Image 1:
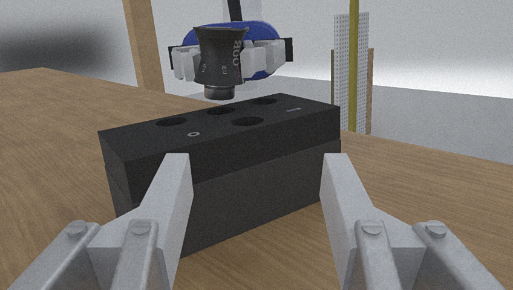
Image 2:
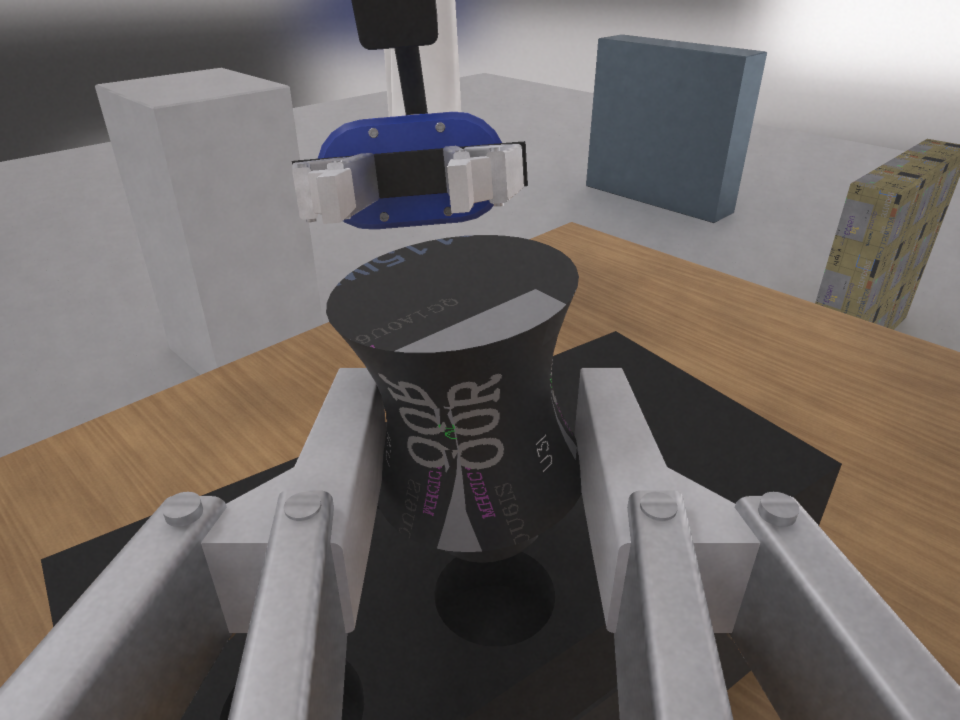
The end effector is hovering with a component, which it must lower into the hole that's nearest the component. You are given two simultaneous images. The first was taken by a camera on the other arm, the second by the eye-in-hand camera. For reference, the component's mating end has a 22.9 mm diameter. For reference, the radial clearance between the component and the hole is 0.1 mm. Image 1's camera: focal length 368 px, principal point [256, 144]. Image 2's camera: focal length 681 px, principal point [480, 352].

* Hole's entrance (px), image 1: [220, 110]
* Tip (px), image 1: [219, 97]
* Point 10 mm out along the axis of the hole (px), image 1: [219, 98]
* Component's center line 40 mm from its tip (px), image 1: [220, 42]
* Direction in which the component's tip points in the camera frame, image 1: [-0.04, 0.94, 0.35]
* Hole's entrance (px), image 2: [494, 592]
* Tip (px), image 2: [487, 517]
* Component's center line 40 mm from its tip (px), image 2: [460, 338]
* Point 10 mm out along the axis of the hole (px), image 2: [495, 556]
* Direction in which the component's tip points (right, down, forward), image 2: [0.12, 0.84, 0.53]
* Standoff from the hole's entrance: 13 mm
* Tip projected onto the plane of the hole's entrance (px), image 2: [487, 562]
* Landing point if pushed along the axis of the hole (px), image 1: [221, 113]
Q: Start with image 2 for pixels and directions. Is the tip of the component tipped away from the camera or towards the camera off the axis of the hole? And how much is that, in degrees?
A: 0°
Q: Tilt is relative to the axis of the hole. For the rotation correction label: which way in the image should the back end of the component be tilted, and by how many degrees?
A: Right, 7°
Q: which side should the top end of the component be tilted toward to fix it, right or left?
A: right
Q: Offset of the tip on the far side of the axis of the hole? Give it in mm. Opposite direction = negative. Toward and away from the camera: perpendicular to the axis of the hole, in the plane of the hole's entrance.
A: 7
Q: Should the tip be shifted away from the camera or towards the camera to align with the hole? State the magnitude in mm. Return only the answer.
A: Towards, 7 mm
